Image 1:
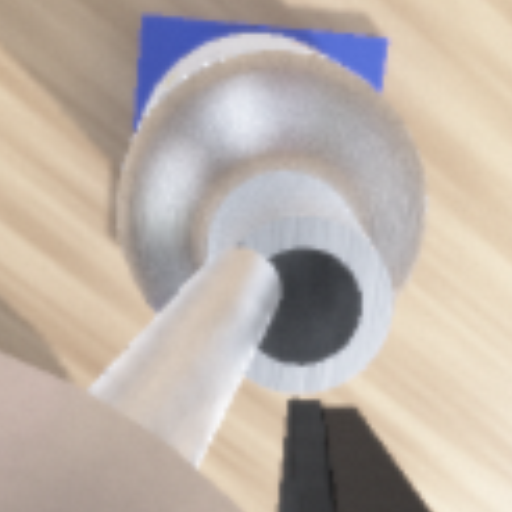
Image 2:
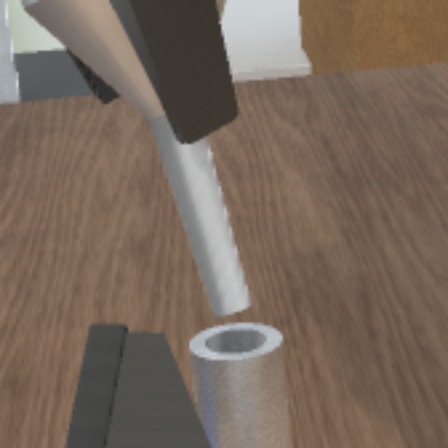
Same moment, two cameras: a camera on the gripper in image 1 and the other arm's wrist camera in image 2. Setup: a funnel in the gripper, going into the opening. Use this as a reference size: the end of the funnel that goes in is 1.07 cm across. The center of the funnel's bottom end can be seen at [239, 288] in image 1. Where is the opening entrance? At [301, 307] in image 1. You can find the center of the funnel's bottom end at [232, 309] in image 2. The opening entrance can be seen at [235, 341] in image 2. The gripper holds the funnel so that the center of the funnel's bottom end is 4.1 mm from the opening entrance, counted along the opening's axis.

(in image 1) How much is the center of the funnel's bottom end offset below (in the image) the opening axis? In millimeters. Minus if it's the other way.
-3.1
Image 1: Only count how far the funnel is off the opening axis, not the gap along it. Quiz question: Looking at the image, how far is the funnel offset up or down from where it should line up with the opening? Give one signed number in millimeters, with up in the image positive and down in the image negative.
+3.1 mm
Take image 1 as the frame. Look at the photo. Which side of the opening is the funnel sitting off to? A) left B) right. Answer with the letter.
A
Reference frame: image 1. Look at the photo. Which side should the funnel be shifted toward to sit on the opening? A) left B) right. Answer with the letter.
B
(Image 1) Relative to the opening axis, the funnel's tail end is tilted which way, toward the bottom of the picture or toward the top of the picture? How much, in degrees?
5 degrees down
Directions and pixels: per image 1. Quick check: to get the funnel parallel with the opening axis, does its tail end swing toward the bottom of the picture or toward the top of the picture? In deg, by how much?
5 degrees up
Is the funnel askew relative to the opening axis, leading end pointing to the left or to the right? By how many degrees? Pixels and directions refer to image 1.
15 degrees right
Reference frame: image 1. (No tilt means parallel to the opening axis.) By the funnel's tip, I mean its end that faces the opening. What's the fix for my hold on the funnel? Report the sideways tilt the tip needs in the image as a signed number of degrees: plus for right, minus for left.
-15°
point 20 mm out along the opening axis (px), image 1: [320, 365]
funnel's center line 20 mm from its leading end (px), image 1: [187, 364]
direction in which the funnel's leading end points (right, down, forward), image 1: [0.25, -0.43, 0.86]
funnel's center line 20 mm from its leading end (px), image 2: [204, 217]
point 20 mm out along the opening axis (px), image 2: [226, 248]
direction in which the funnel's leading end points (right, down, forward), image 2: [0.28, 0.93, 0.23]
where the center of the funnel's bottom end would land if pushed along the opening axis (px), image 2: [234, 327]
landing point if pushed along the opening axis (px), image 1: [238, 279]
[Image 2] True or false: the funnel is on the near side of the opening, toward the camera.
False
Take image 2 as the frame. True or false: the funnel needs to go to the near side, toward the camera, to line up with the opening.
True
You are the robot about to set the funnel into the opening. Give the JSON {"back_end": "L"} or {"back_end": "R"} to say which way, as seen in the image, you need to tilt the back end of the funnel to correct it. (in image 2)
{"back_end": "R"}
